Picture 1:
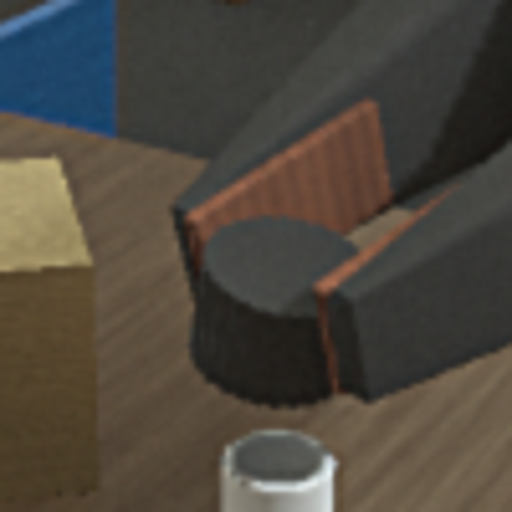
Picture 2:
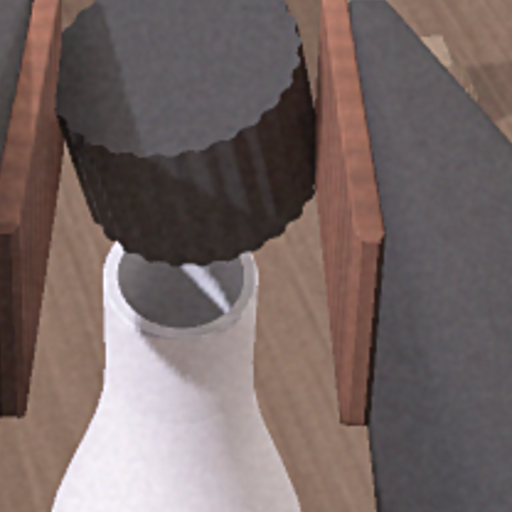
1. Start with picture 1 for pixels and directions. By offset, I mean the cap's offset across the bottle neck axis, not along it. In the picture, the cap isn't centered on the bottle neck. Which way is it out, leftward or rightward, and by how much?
Leftward, 1.2 mm

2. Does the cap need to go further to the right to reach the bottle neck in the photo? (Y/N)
Y

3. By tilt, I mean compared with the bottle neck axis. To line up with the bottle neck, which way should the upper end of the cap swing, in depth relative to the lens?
Away from the lens

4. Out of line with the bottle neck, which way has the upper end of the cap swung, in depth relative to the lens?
Toward the lens

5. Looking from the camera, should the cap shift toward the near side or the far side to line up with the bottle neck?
Near side

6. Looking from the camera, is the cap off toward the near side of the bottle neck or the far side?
Far side

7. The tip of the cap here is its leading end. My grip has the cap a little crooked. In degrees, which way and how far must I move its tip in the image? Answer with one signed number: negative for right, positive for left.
-8°

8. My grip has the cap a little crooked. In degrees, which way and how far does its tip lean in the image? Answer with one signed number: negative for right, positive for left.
8°

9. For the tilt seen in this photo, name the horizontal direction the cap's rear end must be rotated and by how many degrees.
Left, 8°
